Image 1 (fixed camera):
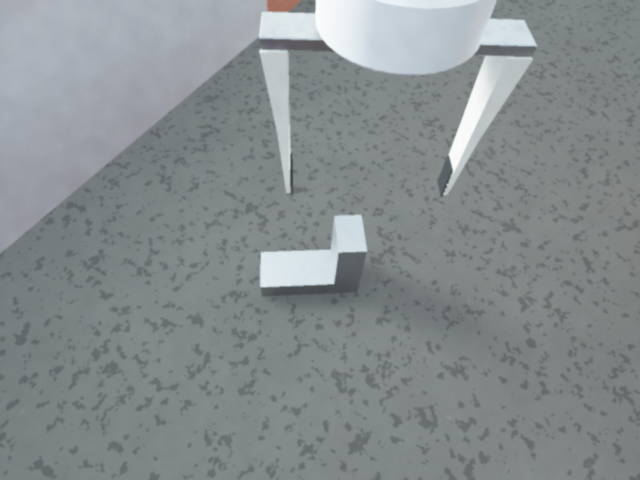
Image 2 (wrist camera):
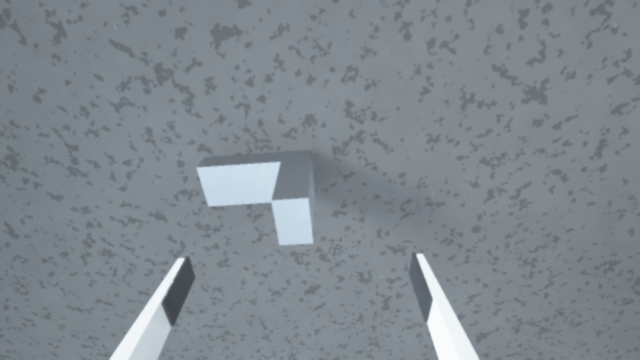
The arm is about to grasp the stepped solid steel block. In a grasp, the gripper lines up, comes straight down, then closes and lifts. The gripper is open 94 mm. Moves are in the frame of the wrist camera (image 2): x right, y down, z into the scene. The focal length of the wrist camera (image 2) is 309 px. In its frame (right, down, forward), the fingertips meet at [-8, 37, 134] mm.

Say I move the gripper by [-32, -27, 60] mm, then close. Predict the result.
It's held firmly, and lifts cleanly.

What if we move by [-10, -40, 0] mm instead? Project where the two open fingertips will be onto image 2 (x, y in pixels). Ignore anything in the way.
[169, 175] and [386, 170]

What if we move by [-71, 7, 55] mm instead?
[113, 252] and [266, 250]

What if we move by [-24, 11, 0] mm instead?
[136, 292] and [353, 289]

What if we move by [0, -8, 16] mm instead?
[206, 240] and [400, 236]

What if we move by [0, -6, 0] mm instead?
[192, 252] and [410, 248]

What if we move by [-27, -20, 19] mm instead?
[152, 215] and [343, 211]

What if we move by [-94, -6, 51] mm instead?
[71, 232] and [228, 229]

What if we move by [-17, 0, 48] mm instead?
[196, 244] and [356, 241]
